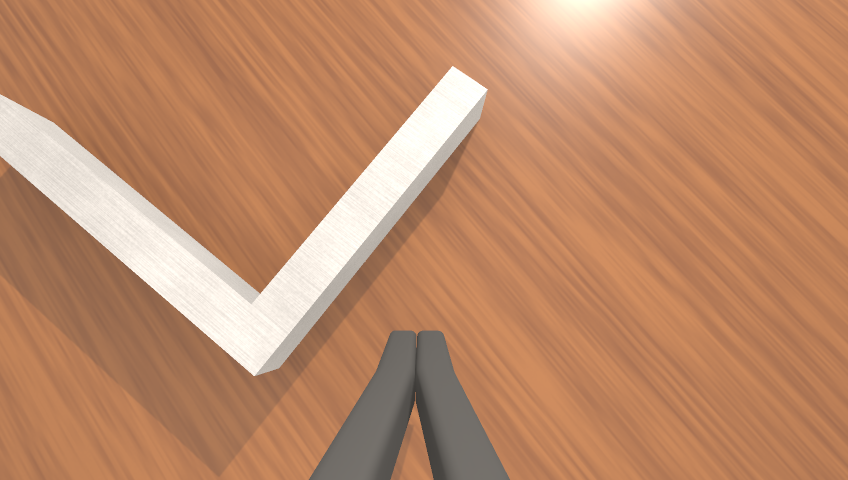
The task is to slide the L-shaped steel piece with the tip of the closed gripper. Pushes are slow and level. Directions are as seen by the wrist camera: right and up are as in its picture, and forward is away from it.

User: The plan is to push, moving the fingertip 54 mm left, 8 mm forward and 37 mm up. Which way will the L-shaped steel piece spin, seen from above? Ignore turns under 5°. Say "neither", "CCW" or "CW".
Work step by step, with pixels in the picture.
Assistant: The push goes from [416, 349] to [245, 223].
In the picture, it goes mostly left.
The center of mass is at [245, 217]. Projected to the push's height, it's at [239, 213].
The push's line passes through the center of mass.
Pushing left, through the center of mass, slides it with almost no turn.
Answer: neither
